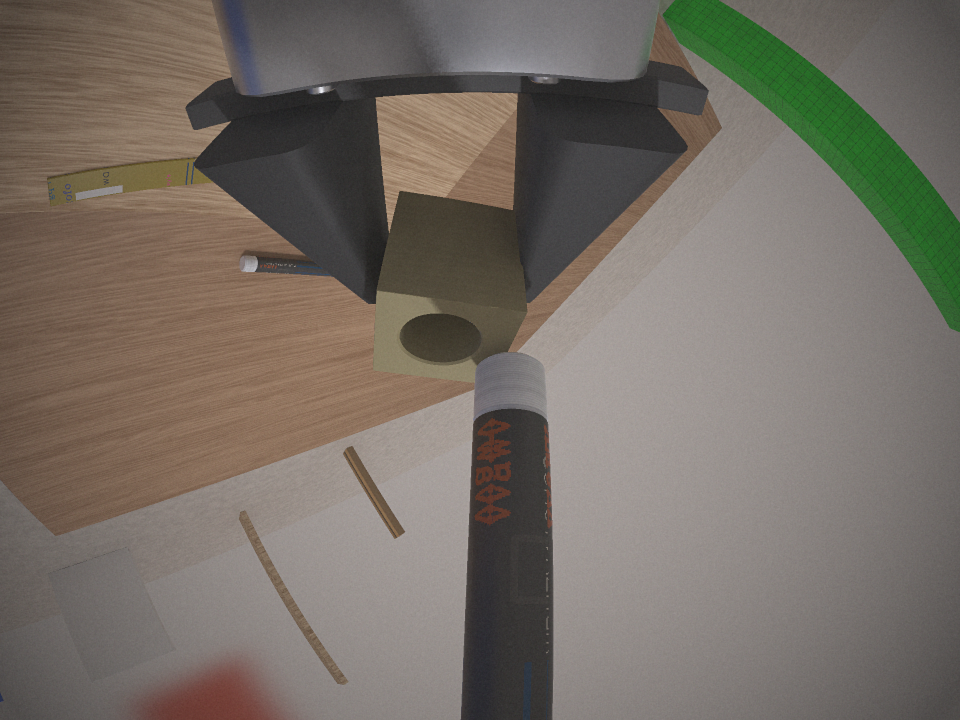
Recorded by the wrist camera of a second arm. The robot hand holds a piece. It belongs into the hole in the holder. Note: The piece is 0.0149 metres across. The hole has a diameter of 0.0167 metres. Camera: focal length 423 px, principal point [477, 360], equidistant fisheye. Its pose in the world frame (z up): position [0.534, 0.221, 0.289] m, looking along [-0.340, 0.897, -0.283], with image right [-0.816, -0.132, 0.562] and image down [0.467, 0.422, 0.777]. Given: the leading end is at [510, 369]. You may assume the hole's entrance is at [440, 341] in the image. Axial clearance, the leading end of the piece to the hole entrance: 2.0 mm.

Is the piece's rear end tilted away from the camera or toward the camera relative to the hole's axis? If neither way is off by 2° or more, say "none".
none

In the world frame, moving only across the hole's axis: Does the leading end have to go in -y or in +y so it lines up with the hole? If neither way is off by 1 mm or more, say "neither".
-y

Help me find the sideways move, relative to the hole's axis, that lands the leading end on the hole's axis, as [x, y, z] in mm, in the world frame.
[12.0, -5.2, -9.6]

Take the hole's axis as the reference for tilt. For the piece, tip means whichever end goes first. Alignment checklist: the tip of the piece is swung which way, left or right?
right

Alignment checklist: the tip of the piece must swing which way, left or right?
left

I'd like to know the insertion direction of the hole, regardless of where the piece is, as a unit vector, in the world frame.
[-0.58, 0.15, -0.80]

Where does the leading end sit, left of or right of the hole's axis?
right

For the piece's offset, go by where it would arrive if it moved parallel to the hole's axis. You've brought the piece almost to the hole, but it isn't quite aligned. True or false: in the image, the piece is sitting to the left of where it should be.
False

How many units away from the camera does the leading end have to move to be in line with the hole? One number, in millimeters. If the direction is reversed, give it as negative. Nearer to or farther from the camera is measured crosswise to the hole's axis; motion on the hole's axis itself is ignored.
-7.2

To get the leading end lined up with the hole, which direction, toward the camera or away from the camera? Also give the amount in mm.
toward, 7.2 mm

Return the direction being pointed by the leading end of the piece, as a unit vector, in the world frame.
[-0.60, 0.16, -0.78]
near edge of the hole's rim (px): [437, 315]
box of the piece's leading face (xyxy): [480, 351, 540, 384]
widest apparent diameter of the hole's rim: 82 px
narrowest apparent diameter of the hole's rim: 49 px
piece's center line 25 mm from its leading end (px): [510, 481]
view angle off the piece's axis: 56.5°
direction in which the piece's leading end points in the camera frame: [0.03, -0.82, 0.57]
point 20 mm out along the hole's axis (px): [435, 432]
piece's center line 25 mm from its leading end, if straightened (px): [515, 482]
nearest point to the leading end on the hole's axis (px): [439, 349]
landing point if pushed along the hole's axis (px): [509, 361]
